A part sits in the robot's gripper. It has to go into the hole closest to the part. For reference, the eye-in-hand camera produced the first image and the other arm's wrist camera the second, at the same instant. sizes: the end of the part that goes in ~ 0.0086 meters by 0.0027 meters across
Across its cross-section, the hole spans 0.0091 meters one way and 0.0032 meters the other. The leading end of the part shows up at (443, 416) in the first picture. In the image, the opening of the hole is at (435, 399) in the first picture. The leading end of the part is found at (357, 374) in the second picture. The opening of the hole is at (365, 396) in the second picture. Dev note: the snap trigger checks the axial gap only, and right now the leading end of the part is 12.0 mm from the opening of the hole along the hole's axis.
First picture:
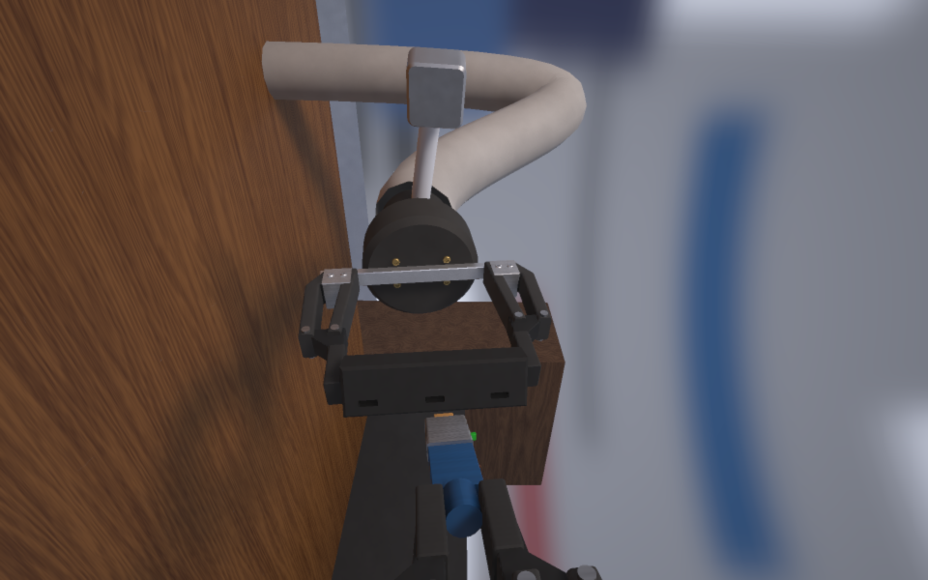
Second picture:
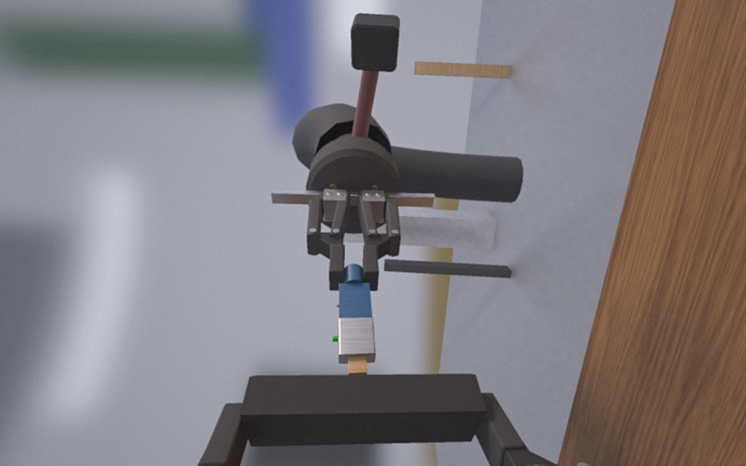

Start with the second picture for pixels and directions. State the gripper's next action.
Shift the part 3.3 mm right and 2.3 mm closer to the camera. Then slide it straight in.
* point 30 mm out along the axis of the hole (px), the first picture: (438, 432)
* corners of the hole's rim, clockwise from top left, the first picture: (425, 396), (444, 395), (444, 401), (425, 403)
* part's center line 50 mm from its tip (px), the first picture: (457, 485)
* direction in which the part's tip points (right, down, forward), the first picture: [-0.14, -0.21, 0.97]
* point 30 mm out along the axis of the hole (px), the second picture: (364, 337)
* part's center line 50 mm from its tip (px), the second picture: (354, 292)
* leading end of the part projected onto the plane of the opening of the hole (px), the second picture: (357, 399)
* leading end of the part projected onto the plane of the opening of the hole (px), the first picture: (441, 403)

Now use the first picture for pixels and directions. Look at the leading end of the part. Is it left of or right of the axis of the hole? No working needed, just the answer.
right

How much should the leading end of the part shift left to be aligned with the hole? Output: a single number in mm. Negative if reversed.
3.0

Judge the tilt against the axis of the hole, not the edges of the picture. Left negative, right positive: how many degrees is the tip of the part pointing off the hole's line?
-1.9°
